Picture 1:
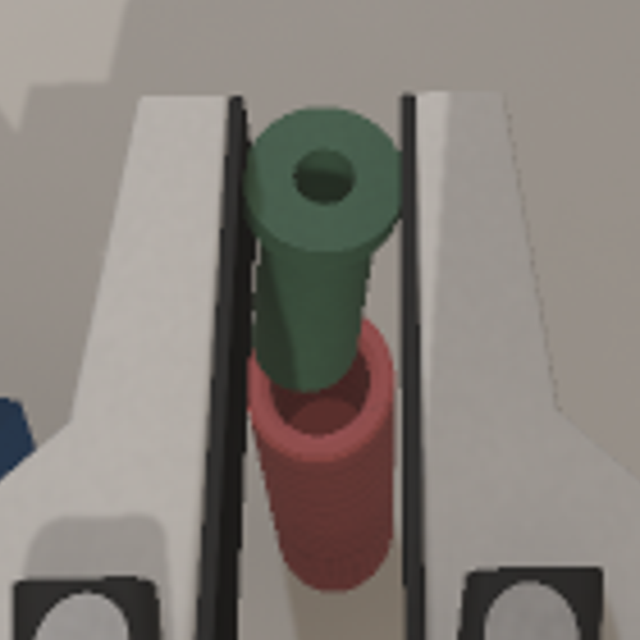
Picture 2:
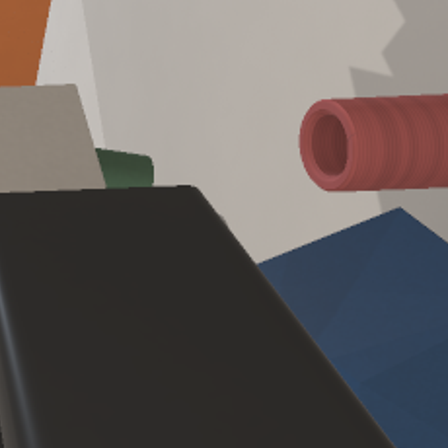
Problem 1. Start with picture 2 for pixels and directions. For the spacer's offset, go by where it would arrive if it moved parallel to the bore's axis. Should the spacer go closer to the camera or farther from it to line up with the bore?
Farther

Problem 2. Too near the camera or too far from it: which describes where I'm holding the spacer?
Too near the camera.

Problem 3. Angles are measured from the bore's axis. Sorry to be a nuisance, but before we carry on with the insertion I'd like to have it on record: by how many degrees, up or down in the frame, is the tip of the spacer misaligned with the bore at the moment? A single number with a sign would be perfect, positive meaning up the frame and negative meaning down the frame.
-11°

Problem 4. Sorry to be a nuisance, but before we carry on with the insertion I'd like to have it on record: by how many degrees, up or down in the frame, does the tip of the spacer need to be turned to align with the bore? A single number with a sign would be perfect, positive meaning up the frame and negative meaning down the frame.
+11°

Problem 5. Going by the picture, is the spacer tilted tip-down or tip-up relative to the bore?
tip-down

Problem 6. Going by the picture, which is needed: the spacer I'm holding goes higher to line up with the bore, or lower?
higher

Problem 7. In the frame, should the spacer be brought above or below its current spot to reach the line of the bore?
Above
